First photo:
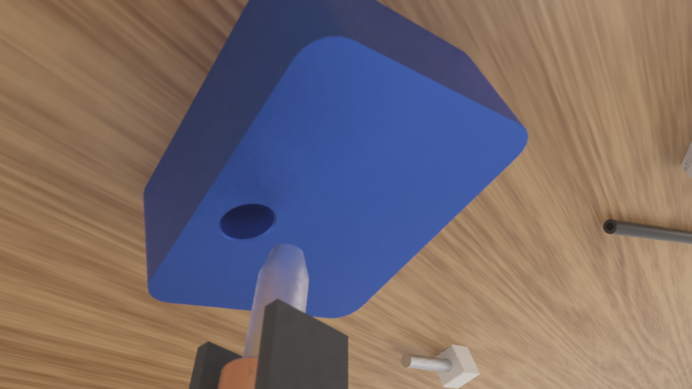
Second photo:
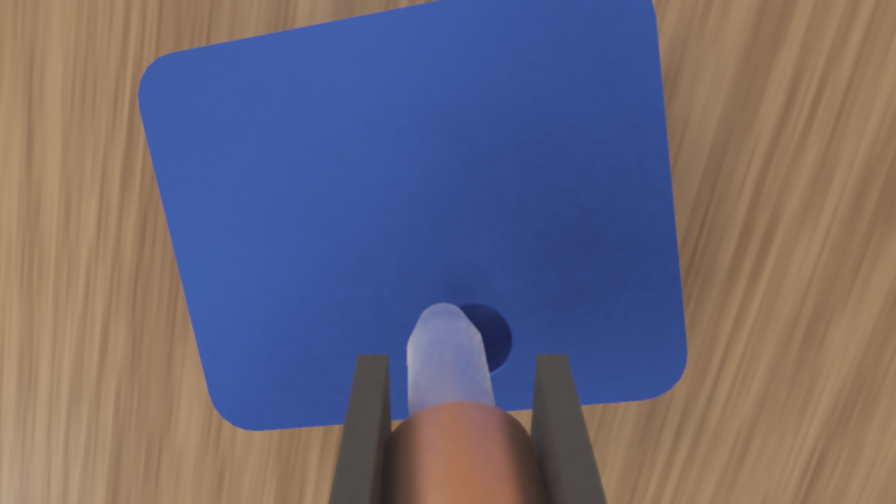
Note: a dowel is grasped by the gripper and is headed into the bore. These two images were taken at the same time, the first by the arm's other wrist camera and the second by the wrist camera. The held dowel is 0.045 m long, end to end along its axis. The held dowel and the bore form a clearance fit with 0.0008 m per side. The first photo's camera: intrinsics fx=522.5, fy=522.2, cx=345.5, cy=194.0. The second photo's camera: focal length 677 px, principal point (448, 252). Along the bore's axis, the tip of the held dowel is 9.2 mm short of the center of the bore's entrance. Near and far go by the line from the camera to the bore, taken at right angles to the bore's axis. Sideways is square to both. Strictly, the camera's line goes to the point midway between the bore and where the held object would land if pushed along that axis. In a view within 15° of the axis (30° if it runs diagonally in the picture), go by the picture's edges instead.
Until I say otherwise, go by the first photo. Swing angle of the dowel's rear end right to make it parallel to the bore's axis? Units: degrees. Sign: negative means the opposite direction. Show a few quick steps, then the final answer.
Tip at (287, 253)
10 mm back along its center line: (281, 294)
If it were straight, that would be at (297, 292)
The difference has a component of 16.4 px left
At about 5.04 px/mm, that's 16.4 / 5.04 = 3.3 mm
Its rear end leans asin(3.3 / 10) = 19° that way, so its tip points right
Final answer: +19
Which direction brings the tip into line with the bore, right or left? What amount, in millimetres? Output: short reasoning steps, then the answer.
Tip at (287, 253), bore at (247, 223)
Gap along the axis ≈ 9.2 mm
Pushed straight in, it lands at (278, 221)
Its miss has a component of 30.5 px right
Scale that way ≈ 4.56 px/mm
Offset = 30.5 / 4.56 = 6.7 mm
Final answer: left, 6.7 mm
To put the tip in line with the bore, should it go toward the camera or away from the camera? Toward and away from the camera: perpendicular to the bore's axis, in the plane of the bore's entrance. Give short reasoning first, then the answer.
The first photo: tip at (287, 253), bore at (247, 223)
The second photo: tip at (442, 323), bore at (474, 341)
Let g be the gap along the axis, d the offset away from the first photo's camera, and s the offset to the right in the first photo
s ≈ 6.7 mm
In the first photo it looks 8.1 mm out along the axis: 0.77 g + 0.64 d - 0.02 s = 8.1
In the second photo it looks -0.9 mm out along the axis: 0.36 g - 0.83 d - 0.42 s = -0.9
Solving: g = 9.3 mm, d = 1.7 mm
Final answer: toward
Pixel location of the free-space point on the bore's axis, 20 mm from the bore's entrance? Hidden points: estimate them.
(264, 300)
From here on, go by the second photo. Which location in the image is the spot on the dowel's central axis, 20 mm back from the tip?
(452, 416)
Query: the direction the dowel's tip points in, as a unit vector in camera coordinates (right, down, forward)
[-0.07, -0.45, 0.89]
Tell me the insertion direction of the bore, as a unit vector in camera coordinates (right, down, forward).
[0.15, -0.22, 0.96]
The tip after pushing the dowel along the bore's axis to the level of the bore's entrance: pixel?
(451, 304)
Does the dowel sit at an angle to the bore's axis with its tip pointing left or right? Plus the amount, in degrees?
left, 17°
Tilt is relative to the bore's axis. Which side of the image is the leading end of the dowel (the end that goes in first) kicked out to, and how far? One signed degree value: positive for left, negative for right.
17°
